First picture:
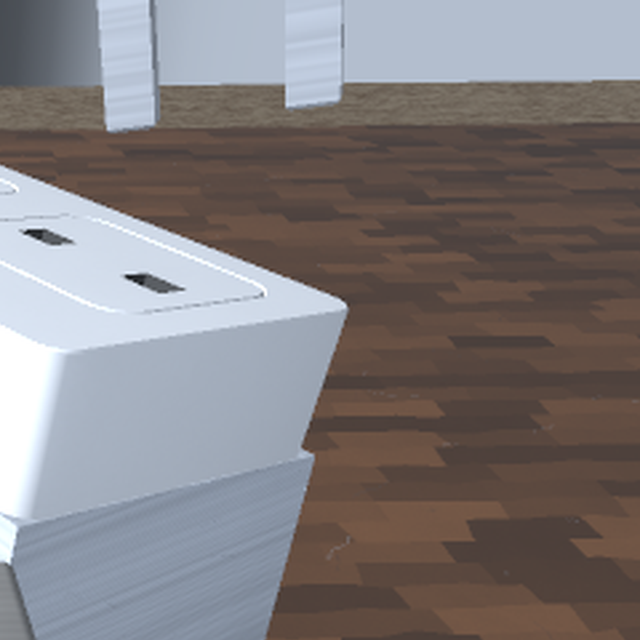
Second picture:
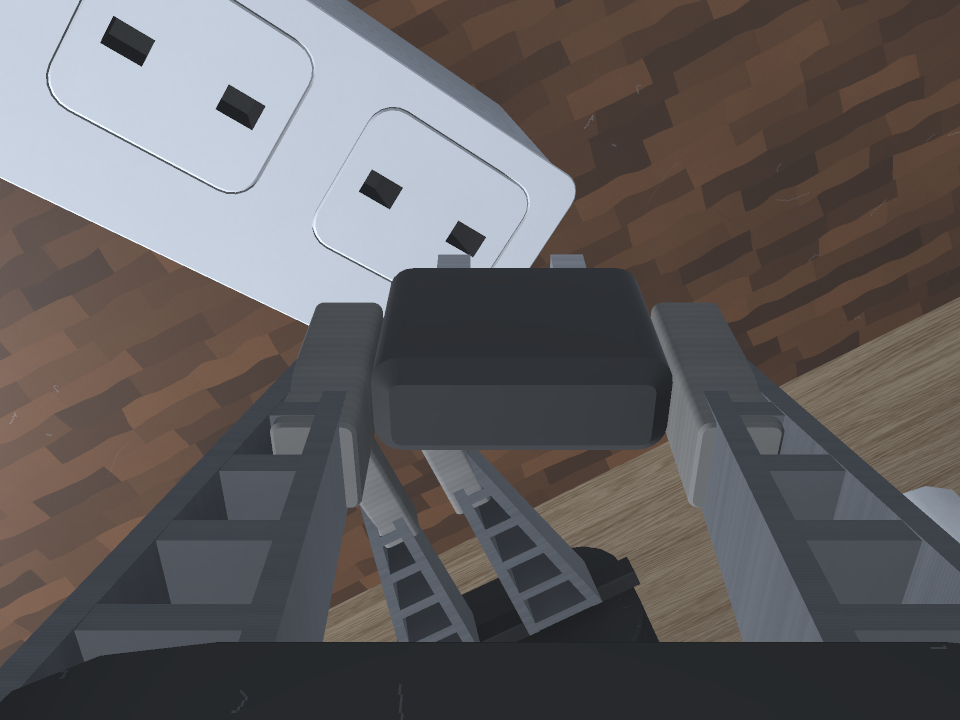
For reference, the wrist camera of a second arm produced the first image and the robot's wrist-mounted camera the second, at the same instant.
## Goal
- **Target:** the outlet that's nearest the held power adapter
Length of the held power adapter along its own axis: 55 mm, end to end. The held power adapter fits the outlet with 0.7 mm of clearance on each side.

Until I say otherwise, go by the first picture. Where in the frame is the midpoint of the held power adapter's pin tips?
[221, 117]
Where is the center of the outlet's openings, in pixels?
[97, 258]
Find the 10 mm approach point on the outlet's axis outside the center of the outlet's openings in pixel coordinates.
[114, 186]
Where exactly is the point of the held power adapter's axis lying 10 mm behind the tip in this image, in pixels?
[218, 31]
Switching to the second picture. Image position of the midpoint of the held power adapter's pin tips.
[510, 262]
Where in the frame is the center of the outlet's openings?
[424, 215]
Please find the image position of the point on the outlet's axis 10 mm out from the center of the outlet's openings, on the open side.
[435, 228]
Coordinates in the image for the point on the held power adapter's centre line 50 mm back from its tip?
[520, 397]
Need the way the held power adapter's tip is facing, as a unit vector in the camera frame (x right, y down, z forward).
[0.00, -0.50, 0.87]
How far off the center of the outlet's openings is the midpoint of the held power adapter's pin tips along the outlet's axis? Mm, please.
21.7 mm
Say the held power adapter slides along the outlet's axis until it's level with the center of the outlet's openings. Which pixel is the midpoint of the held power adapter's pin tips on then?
[479, 230]
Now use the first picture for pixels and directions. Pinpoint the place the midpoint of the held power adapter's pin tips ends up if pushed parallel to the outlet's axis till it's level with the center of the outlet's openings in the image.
[176, 284]
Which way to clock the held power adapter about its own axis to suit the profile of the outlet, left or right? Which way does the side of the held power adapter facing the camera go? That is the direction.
left
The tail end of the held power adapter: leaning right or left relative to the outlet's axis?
left
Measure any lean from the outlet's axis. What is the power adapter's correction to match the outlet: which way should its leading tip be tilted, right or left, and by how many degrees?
Left, 17 degrees
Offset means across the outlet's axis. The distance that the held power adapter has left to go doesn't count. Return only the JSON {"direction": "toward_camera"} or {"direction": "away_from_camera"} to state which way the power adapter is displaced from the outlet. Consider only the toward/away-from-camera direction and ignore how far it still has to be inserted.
{"direction": "toward_camera"}
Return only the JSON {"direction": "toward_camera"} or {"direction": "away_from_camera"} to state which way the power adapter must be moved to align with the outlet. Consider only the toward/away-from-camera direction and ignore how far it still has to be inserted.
{"direction": "away_from_camera"}
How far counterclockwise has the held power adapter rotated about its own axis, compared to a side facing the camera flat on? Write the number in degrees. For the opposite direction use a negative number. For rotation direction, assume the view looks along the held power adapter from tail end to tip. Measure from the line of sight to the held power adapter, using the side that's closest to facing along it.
-8
